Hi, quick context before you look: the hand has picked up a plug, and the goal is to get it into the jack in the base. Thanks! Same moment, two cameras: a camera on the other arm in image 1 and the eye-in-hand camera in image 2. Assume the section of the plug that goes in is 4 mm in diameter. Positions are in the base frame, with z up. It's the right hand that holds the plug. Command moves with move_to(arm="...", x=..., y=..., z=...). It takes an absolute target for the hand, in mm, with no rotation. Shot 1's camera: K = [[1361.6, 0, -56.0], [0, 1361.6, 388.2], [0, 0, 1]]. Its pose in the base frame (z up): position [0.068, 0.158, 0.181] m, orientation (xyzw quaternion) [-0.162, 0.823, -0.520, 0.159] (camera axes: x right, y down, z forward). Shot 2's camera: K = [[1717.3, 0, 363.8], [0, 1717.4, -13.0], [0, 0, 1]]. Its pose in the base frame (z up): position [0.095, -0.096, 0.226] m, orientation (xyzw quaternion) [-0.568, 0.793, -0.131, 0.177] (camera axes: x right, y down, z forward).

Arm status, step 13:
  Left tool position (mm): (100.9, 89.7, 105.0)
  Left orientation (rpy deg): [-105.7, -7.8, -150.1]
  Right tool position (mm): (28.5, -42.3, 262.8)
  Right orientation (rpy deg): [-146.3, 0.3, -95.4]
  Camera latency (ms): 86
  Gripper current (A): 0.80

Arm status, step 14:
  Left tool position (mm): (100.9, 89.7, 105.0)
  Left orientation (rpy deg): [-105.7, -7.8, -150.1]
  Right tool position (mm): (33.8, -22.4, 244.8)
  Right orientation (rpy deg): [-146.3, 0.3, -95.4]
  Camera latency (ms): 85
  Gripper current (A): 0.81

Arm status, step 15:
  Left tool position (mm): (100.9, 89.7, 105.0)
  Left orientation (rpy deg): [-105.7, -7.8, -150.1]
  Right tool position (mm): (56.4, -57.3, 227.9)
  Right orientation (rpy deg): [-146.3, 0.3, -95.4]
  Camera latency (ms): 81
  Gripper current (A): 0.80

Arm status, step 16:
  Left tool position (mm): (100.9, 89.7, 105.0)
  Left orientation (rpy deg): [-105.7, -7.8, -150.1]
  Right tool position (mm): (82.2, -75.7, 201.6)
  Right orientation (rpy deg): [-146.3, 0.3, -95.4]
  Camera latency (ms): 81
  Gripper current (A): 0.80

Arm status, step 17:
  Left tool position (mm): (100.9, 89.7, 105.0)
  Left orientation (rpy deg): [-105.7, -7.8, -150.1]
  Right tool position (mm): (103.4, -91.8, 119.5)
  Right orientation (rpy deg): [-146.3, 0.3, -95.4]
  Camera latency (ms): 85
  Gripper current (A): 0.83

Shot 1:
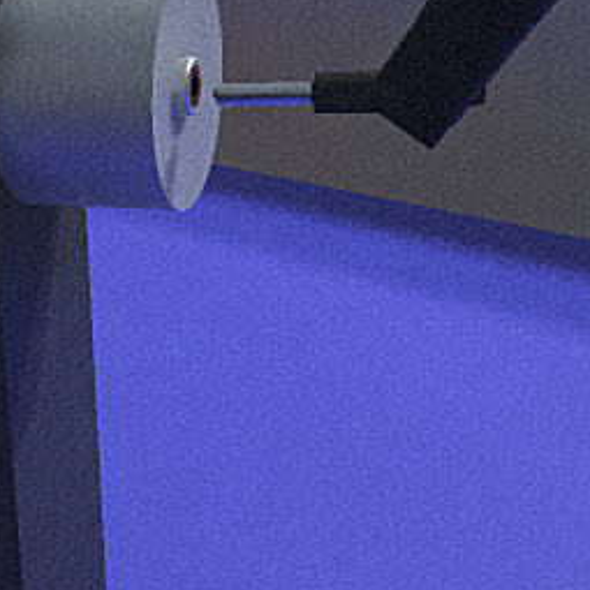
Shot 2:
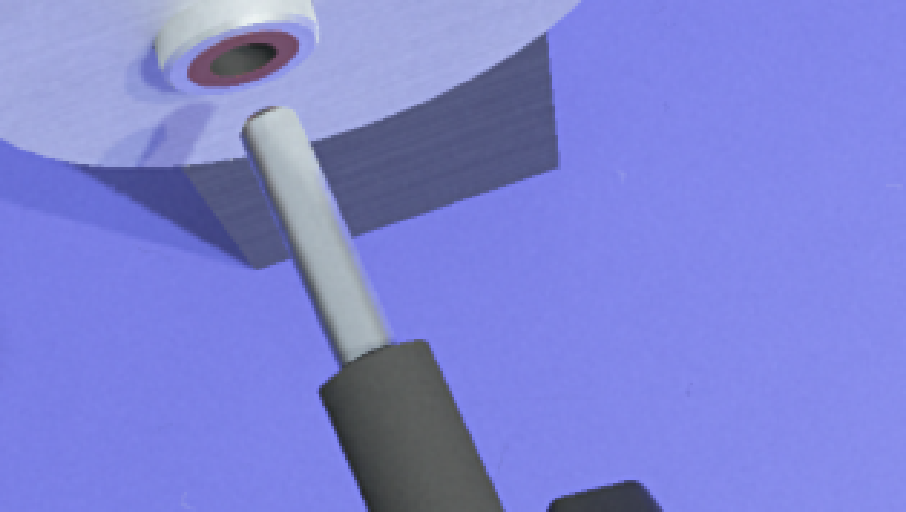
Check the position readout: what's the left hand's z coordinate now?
105.0 mm

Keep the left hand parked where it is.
move_to(arm="left", x=100.9, y=89.7, z=105.0)

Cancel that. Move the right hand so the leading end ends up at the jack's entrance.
move_to(arm="right", x=107.1, y=-91.7, z=121.0)
